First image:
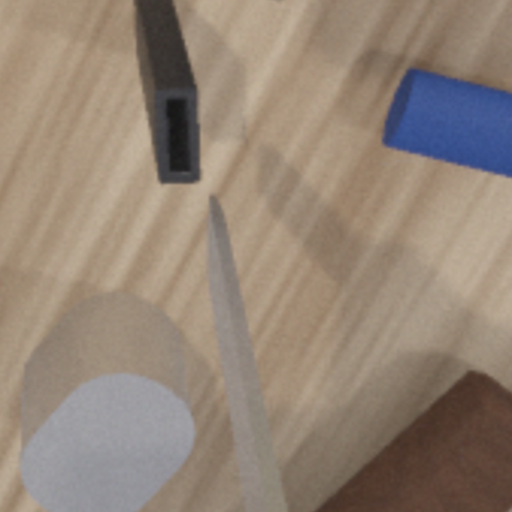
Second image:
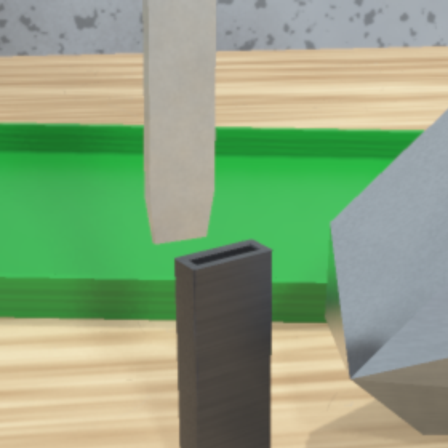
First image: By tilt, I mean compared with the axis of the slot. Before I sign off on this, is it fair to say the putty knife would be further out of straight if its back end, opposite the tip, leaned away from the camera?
No
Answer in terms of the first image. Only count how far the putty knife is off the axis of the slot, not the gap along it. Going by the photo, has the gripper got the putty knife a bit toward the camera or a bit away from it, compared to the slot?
A bit away from the camera, 11.9 mm.
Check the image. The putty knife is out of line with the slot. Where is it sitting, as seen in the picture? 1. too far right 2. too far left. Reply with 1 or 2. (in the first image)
1
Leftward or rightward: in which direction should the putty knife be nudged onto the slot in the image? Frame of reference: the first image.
Leftward
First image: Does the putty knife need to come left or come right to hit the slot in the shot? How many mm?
Left, 2.0 mm
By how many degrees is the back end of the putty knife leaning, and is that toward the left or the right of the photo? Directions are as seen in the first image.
2°, toward the left.
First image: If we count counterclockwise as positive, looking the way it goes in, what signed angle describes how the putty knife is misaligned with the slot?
-4°
